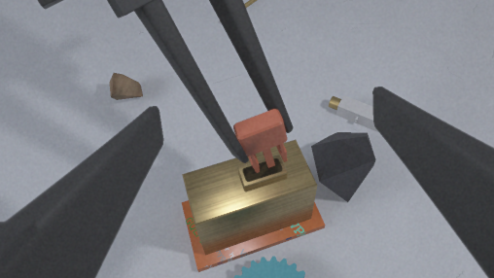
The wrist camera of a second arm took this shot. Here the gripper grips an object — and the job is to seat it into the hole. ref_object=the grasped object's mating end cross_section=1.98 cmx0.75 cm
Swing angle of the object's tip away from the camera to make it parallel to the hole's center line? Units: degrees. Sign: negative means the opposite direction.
1

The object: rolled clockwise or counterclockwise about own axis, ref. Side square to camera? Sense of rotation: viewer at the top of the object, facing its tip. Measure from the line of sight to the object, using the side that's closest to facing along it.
counterclockwise

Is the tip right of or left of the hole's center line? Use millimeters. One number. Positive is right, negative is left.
4.0

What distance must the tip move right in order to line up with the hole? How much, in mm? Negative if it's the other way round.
-4.0

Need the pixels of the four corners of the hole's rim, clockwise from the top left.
(241, 168), (277, 157), (283, 170), (246, 182)

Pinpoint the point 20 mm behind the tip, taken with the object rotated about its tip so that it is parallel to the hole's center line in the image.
(269, 141)

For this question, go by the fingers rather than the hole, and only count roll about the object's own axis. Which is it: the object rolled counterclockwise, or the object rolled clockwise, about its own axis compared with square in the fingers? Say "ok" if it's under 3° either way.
clockwise

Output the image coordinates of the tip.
(269, 161)

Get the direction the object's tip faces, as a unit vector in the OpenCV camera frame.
[0.19, 0.64, 0.74]

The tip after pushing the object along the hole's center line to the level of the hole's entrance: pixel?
(269, 163)

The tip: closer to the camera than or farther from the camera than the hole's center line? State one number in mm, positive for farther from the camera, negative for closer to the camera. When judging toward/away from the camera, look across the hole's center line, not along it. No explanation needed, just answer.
4.0

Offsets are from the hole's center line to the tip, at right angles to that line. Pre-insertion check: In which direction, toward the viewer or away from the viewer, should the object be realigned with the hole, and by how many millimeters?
Toward the viewer, 4.0 mm

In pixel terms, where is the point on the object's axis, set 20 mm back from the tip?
(263, 141)

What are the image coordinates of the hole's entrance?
(262, 169)

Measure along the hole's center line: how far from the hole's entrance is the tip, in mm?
1.8 mm

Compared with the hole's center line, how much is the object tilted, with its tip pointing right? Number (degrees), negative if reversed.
9
